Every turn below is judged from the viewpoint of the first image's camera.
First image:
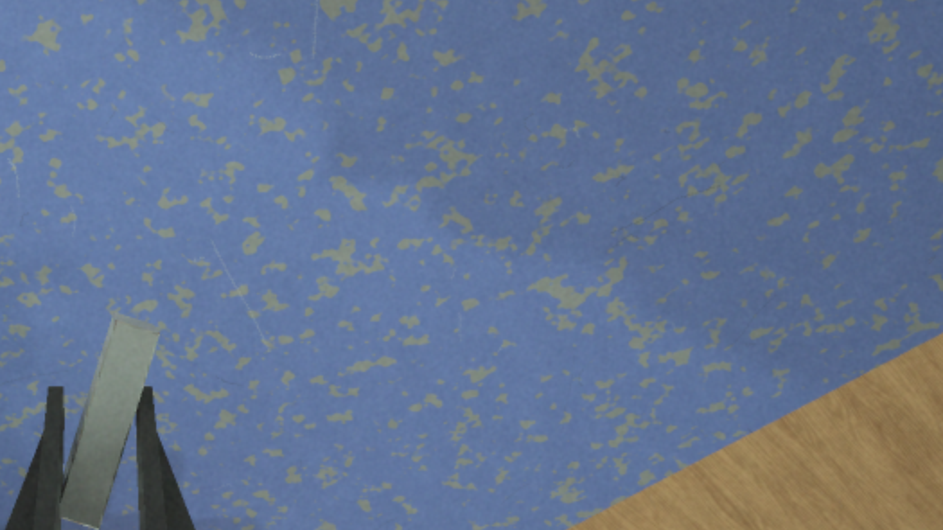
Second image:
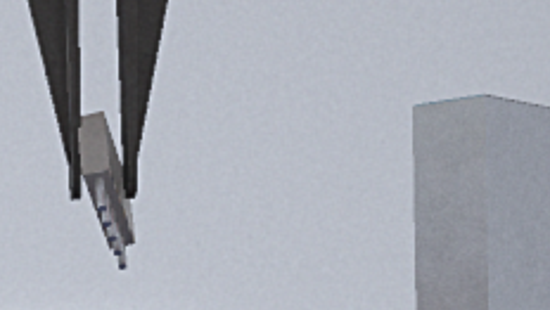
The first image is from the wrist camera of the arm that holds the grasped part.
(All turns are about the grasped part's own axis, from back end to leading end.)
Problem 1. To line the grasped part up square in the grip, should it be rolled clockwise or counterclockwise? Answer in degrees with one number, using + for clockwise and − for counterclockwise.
-18
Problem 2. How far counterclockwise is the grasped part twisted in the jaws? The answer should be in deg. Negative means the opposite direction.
-18
